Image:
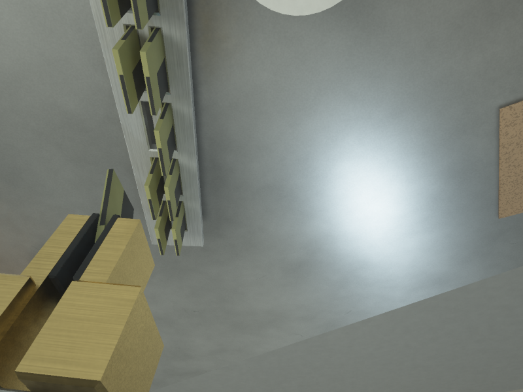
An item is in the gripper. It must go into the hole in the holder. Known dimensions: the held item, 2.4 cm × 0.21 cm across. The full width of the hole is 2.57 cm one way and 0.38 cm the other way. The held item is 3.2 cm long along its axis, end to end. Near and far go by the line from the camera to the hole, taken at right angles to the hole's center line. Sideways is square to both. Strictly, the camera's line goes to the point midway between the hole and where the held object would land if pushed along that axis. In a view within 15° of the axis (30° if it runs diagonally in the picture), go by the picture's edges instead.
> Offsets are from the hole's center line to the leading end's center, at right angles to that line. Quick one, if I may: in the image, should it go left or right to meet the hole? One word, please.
right
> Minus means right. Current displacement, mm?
1 mm
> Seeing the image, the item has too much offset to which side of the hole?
The left
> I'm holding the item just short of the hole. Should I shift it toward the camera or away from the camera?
I should shift it toward the camera.
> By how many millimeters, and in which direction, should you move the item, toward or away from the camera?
1 mm toward the camera
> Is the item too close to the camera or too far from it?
Too far
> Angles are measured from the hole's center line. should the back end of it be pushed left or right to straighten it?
left
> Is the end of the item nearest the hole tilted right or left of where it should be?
left
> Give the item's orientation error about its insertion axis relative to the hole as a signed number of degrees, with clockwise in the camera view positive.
-5°
